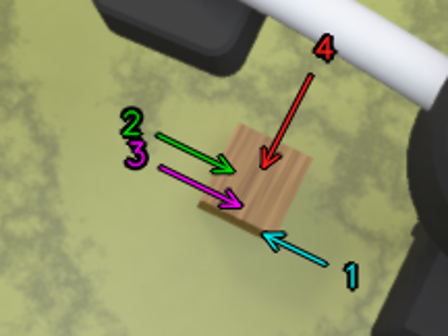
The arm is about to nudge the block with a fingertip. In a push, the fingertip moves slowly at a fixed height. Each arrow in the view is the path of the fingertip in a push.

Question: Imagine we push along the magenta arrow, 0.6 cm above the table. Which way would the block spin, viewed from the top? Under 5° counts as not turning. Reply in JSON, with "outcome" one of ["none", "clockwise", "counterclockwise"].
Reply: {"outcome": "counterclockwise"}
